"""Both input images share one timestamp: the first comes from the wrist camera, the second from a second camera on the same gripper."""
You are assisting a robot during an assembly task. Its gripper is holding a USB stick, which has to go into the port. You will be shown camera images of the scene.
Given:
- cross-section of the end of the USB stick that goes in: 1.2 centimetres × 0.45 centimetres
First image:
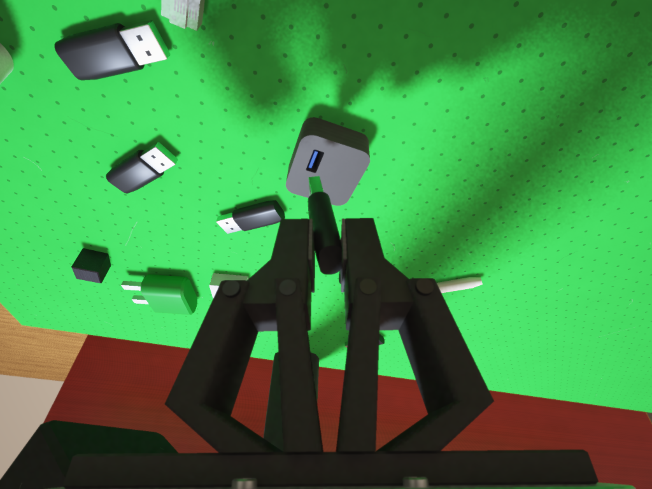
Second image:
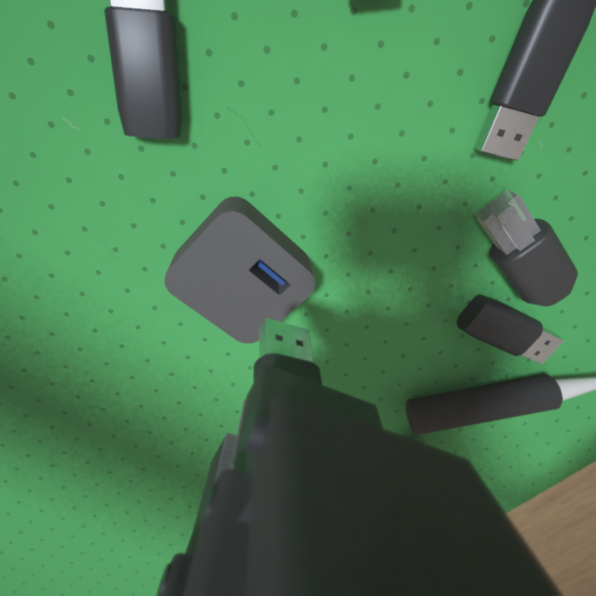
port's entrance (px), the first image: [314, 161]
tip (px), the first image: [314, 188]
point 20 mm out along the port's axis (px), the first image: [312, 191]
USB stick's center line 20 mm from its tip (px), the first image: [322, 221]
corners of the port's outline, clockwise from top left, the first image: [313, 149], [324, 152], [315, 173], [305, 170]
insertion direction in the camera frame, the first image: [0.03, -0.78, 0.62]
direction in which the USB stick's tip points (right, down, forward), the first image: [-0.16, -0.71, 0.69]
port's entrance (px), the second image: [269, 277]
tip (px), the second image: [284, 329]
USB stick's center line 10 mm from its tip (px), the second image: [286, 360]
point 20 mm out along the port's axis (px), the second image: [271, 314]
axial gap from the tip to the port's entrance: 22.6 mm
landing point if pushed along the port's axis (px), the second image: [280, 285]
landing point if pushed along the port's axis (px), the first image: [317, 154]
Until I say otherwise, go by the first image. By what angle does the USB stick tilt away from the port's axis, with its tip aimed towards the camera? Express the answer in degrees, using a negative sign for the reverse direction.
-7
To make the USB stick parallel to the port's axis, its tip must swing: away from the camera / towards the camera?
towards
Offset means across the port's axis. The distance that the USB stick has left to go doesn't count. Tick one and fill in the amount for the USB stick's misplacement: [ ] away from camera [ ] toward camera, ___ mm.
Toward camera, 4.2 mm
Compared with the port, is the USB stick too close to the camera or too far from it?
Too close
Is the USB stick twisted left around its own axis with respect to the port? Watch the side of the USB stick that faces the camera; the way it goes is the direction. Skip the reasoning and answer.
yes
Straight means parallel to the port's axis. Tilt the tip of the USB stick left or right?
Right
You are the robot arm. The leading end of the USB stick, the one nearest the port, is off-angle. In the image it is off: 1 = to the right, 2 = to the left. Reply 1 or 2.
2
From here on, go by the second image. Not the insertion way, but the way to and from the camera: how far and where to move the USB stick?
2.9 mm closer to the camera
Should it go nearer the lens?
Yes
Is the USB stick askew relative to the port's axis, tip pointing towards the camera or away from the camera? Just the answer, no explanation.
towards
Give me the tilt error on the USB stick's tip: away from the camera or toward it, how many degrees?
Toward the camera, 12°
